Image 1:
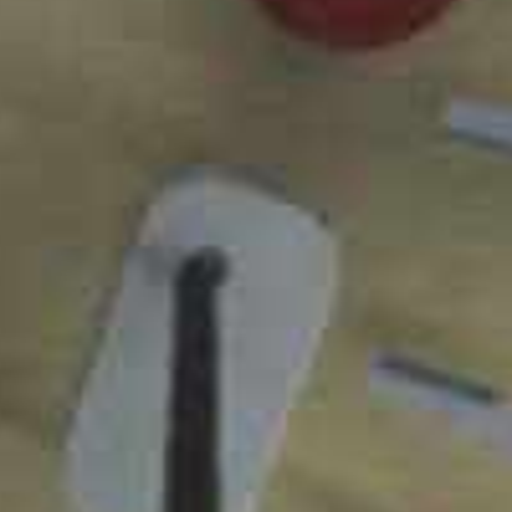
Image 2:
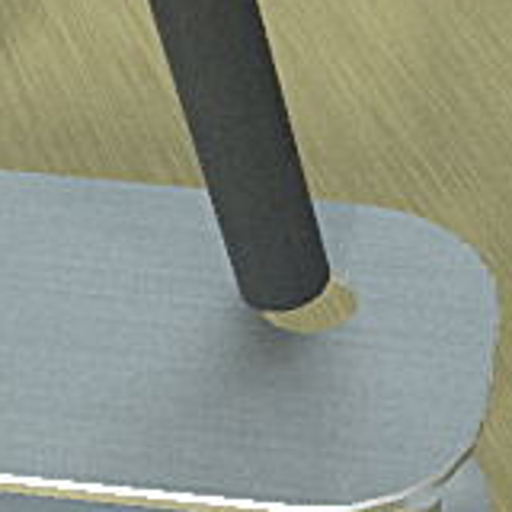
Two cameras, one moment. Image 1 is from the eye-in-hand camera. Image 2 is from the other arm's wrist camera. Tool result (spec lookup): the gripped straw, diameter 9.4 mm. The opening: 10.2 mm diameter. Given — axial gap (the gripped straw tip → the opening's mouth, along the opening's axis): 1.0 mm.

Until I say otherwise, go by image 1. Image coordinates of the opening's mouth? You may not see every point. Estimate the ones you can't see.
(206, 269)
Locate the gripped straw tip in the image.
(196, 279)
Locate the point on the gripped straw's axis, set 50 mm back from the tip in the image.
(194, 379)
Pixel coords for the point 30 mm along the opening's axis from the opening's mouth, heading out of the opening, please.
(206, 297)
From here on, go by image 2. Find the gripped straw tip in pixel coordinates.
(284, 279)
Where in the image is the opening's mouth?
(308, 297)
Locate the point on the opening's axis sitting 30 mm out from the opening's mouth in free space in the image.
(301, 51)
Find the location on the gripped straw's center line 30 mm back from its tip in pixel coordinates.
(215, 42)
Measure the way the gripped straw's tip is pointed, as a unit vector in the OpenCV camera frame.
[0.15, 0.73, 0.67]
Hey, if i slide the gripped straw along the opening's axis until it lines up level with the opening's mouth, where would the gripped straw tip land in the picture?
(285, 287)
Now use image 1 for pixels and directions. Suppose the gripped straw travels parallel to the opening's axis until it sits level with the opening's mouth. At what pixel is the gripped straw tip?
(196, 278)
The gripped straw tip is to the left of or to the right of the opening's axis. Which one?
Left
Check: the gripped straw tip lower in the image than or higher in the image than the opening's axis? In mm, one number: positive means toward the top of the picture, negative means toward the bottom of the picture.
-2
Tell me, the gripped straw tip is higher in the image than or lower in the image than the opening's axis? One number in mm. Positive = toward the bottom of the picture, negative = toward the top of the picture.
2
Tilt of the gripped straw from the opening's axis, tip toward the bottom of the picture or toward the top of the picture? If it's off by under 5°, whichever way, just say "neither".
Up
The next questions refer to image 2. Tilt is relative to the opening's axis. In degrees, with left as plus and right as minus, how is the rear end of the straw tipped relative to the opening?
+10°
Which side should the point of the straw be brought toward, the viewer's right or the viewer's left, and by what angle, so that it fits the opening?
The viewer's left, 10°
